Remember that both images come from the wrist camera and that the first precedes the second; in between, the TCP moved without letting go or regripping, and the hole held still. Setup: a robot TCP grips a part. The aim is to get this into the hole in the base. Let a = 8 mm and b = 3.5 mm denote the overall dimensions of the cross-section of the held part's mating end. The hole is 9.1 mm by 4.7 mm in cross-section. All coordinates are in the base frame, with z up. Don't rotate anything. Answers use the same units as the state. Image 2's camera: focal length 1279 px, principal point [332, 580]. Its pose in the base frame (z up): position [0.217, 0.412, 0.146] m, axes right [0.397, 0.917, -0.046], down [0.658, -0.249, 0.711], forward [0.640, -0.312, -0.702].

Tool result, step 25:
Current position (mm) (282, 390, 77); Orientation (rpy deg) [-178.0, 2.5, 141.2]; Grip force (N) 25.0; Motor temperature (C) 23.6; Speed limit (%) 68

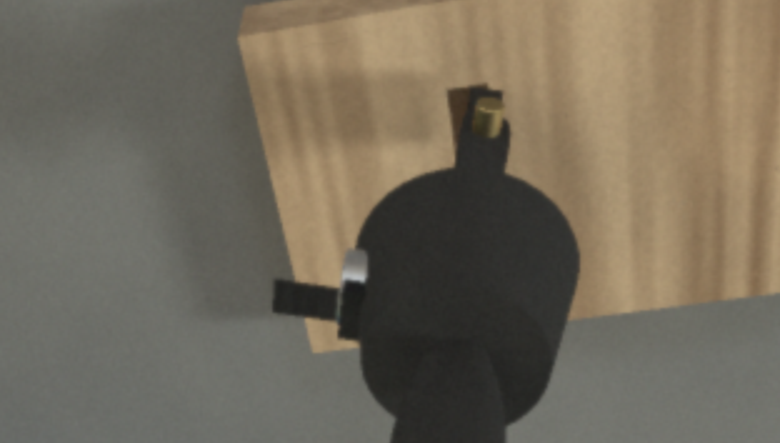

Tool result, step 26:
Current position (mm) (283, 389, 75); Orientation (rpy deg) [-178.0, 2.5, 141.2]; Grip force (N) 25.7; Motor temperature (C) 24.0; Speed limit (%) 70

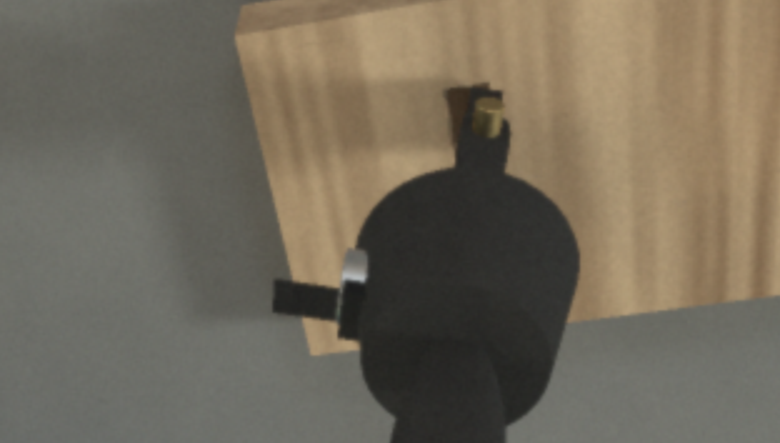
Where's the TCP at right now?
(283, 389, 75)
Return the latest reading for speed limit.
70%
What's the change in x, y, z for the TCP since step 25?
(1, -1, -2)
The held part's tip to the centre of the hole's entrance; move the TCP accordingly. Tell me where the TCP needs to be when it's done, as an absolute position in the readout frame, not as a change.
(284, 388, 73)
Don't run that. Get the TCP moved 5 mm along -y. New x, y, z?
(283, 384, 75)
